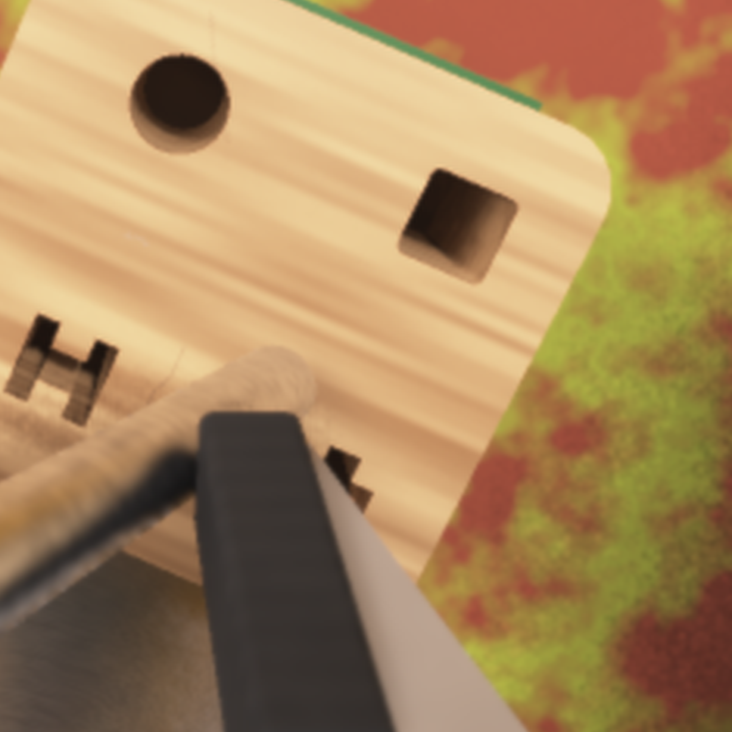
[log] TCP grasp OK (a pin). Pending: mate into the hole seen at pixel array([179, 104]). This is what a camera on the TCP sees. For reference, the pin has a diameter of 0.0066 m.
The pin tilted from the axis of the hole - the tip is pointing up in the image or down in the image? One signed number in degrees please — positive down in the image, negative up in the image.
2
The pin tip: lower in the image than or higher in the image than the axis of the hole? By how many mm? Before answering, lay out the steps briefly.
Tip at (280, 383), hole at (179, 104)
Gap along the axis ≈ 1.1 mm
Pushed straight in, it lands at (279, 379)
Its miss has a component of 273.5 px down in the image
Scale that way ≈ 12.42 px/mm
Offset = 273.5 / 12.42 = 22.0 mm
So: lower, 22.0 mm
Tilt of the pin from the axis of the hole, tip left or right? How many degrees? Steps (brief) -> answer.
Tip at (280, 383)
30 mm back along its center line: (99, 494)
If it were straight, that would be at (312, 534)
The difference has a component of 213.6 px left
At about 17.52 px/mm, that's 213.6 / 17.52 = 12.2 mm
Its rear end leans asin(12.2 / 30) = 24° that way, so its tip points right
So: right, 24°
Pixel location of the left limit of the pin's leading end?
(252, 379)
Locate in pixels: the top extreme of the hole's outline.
(180, 53)
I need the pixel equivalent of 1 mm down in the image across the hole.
12.8
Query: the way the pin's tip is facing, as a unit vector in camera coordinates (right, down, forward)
[0.48, -0.10, 0.87]
